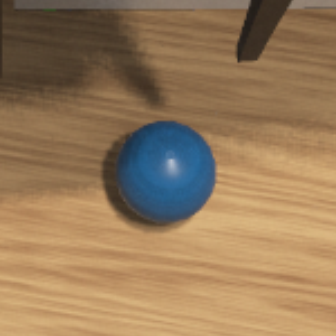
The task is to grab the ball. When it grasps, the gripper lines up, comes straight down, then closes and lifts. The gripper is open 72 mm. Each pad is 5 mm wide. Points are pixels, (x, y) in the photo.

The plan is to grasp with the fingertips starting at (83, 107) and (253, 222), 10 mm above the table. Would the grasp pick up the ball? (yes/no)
yes
